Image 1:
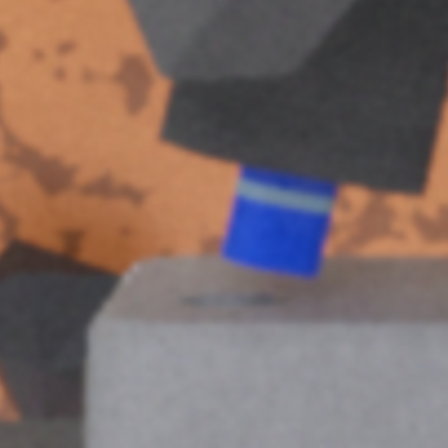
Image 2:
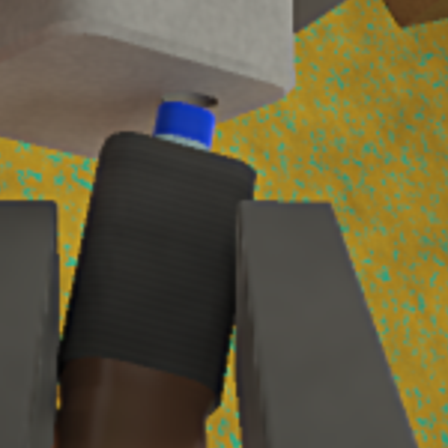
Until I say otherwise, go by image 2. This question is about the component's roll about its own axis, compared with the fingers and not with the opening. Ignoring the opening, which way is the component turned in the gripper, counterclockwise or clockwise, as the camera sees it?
It's turned clockwise in the gripper.

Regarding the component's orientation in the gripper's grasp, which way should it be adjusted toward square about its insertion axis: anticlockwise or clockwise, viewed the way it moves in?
Anticlockwise

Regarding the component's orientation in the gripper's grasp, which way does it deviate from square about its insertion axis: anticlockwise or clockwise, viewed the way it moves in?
Clockwise

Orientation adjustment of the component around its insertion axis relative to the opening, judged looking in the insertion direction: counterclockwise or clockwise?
clockwise

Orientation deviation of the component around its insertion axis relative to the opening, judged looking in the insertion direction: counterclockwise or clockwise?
counterclockwise

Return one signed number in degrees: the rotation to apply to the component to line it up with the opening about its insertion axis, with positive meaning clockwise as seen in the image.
26.5

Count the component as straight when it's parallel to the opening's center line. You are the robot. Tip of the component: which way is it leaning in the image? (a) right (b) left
a

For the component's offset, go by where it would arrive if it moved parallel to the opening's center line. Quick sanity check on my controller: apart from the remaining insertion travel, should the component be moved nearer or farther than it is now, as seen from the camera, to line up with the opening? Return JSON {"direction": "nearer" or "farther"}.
{"direction": "farther"}

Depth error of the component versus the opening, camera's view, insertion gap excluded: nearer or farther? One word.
nearer

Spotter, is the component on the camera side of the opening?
Yes

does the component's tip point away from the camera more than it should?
yes

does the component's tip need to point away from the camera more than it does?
no
